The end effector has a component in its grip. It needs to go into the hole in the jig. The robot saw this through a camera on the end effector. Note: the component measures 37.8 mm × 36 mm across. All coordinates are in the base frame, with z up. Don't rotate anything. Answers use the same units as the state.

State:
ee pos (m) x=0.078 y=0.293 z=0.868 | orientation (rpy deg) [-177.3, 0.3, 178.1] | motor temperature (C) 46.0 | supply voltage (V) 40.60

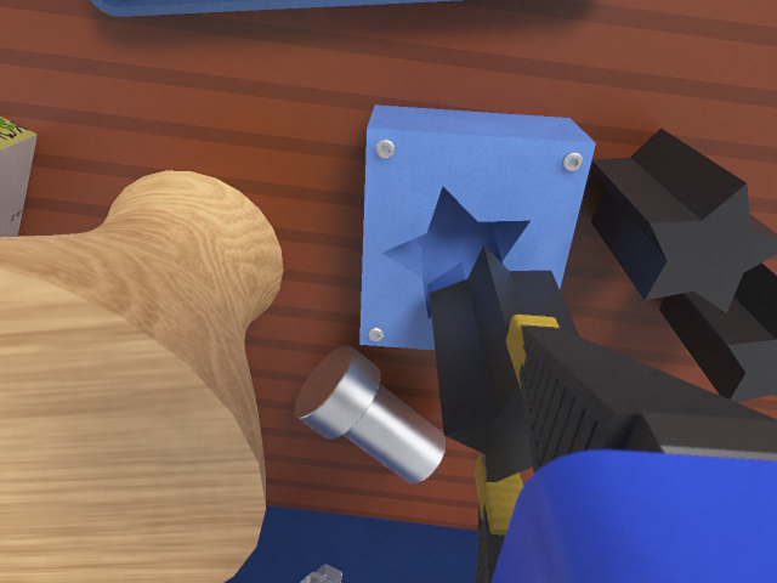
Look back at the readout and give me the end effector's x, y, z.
x=0.078 y=0.293 z=0.868
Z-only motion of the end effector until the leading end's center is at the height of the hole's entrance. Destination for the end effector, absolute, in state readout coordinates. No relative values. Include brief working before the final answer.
Now at x=0.078 y=0.293 z=0.868
Move by x=0.000 y=0.000 z=-0.007
x: 0.078 + 0.000 = 0.078
y: 0.293 + 0.000 = 0.293
z: 0.868 - 0.007 = 0.861
Answer: x=0.078 y=0.293 z=0.861
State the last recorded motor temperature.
46.0 C
